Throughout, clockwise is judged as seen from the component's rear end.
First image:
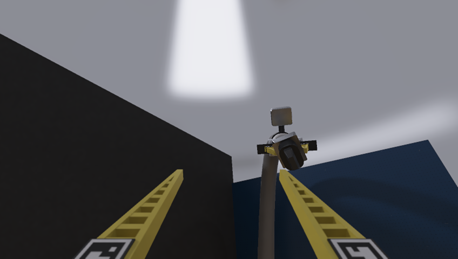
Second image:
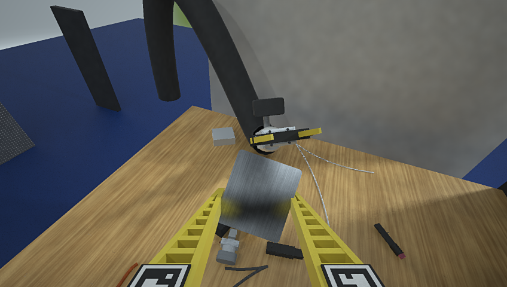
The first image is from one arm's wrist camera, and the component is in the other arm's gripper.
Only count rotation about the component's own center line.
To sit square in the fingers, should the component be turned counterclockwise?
Yes
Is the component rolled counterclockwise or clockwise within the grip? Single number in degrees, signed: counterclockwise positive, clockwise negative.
-19
